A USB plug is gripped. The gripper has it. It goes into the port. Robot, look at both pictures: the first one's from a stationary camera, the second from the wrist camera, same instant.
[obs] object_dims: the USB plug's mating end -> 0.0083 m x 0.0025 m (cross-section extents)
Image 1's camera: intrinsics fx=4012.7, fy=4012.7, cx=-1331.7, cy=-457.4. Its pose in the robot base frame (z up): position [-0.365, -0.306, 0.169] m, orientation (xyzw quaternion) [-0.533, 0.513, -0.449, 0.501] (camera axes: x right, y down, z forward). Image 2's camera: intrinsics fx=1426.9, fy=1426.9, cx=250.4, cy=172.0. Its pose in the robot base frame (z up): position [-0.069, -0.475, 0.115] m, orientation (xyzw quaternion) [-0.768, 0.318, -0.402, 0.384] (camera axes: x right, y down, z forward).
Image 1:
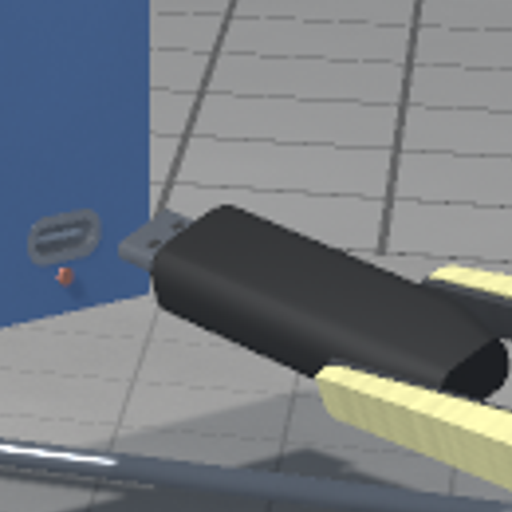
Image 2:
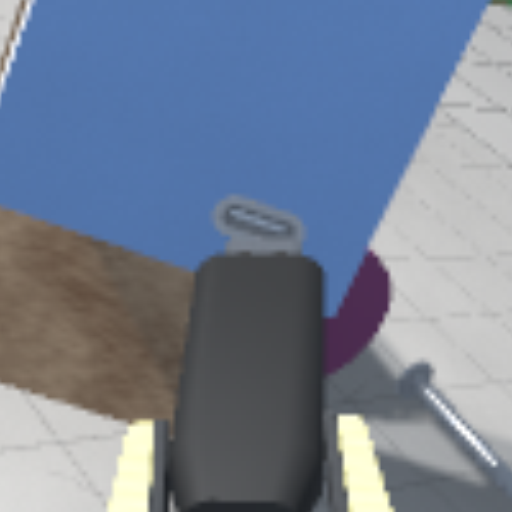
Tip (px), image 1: [144, 233]
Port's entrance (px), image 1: [64, 237]
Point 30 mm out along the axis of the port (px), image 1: [291, 301]
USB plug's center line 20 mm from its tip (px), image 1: [294, 300]
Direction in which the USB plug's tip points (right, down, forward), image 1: [-0.44, -0.19, 0.88]
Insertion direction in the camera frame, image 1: [-0.47, -0.07, 0.88]
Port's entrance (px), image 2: [258, 224]
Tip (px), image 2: [263, 246]
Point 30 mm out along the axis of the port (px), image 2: [267, 364]
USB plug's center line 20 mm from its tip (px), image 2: [254, 361]
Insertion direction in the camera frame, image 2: [-0.02, -0.42, 0.91]
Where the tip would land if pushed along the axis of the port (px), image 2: [260, 198]
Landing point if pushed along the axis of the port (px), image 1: [56, 209]
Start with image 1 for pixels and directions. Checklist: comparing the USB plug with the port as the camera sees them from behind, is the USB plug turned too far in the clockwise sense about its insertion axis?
No
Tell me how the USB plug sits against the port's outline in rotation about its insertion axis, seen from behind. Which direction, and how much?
Counterclockwise, 24 degrees
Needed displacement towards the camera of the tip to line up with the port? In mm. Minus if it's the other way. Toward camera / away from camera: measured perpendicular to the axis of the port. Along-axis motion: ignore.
-2.1
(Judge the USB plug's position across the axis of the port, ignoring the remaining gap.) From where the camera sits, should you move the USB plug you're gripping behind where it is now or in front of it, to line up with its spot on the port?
Behind
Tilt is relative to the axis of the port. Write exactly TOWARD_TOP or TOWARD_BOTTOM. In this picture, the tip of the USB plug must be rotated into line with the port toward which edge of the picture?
TOWARD_BOTTOM
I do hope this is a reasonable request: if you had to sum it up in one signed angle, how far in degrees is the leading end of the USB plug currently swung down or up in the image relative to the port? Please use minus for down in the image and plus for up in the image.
+7°
